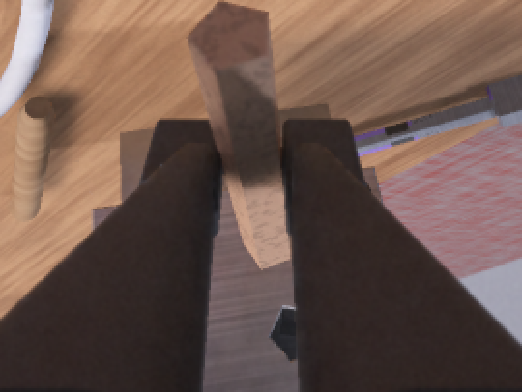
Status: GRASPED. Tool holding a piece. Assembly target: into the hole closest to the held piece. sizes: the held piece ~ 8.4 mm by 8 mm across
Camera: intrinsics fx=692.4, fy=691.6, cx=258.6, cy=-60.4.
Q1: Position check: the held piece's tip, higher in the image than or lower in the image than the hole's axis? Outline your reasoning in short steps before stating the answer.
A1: Tip at (269, 243), hole at (294, 332)
Gap along the axis ≈ 22.4 mm
Pushed straight in, it lands at (268, 272)
Its miss has a component of 59.8 px toward the top of the picture
Scale that way ≈ 5.76 px/mm
Offset = 59.8 / 5.76 = 10.4 mm
So: higher

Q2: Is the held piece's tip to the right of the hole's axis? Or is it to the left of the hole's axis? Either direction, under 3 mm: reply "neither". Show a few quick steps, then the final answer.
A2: Tip at (269, 243), hole at (294, 332)
Gap along the axis ≈ 22.4 mm
Pushed straight in, it lands at (268, 272)
Its miss has a component of 25.6 px left
Scale that way ≈ 5.18 px/mm
Offset = 25.6 / 5.18 = 4.9 mm
So: left

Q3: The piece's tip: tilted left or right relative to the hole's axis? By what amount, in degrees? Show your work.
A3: Tip at (269, 243)
50 mm back along its center line: (245, 114)
If it were straight, that would be at (273, 132)
The difference has a component of 27.1 px left
At about 8.68 px/mm, that's 27.1 / 8.68 = 3.1 mm
Its back end leans asin(3.1 / 50) = 4° that way, so its tip points right
So: right, 4 deg

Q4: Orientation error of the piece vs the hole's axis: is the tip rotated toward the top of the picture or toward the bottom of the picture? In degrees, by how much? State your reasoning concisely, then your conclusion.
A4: Tip at (269, 243)
50 mm back along its center line: (245, 114)
If it were straight, that would be at (273, 132)
The difference has a component of 18.0 px toward the top of the picture
At about 8.3 px/mm, that's 18.0 / 8.3 = 2.2 mm
Its back end leans asin(2.2 / 50) = 3° that way, so its tip points toward the bottom of the picture
So: down, 3 deg

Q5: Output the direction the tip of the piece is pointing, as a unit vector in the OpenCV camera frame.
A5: [0.07, 0.64, 0.77]

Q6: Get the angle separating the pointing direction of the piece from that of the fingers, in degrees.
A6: 54 deg

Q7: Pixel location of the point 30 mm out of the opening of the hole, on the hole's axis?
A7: (302, 302)
